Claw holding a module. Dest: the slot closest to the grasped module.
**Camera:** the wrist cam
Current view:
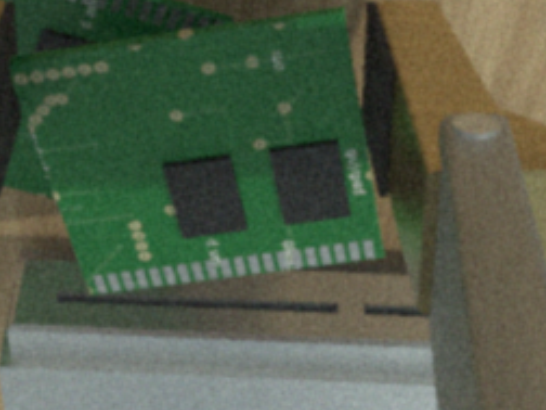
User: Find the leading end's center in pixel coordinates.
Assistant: (236, 273)

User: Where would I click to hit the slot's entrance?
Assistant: (196, 302)

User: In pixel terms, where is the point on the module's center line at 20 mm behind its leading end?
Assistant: (209, 171)

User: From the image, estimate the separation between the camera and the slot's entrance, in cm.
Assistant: 20.8 cm

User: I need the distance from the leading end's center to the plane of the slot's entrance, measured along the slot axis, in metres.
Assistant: 0.013

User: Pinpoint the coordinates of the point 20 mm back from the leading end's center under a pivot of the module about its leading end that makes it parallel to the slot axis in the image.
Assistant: (238, 173)

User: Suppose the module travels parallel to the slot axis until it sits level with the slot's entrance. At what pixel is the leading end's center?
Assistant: (234, 330)

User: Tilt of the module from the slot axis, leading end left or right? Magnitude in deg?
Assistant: 11.0° right

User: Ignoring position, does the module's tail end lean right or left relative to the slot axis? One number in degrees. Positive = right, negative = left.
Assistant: -11.0

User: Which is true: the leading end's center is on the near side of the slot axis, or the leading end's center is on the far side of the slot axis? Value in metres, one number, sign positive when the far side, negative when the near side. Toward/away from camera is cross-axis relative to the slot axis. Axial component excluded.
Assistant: -0.005

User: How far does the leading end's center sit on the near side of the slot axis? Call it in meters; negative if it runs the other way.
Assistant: 0.005

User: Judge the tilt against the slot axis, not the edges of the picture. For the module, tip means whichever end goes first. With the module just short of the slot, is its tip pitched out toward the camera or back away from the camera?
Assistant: Out toward the camera

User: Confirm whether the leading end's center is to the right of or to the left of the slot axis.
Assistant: Right

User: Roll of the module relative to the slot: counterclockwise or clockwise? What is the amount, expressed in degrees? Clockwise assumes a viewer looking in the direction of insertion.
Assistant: 3.0° counterclockwise
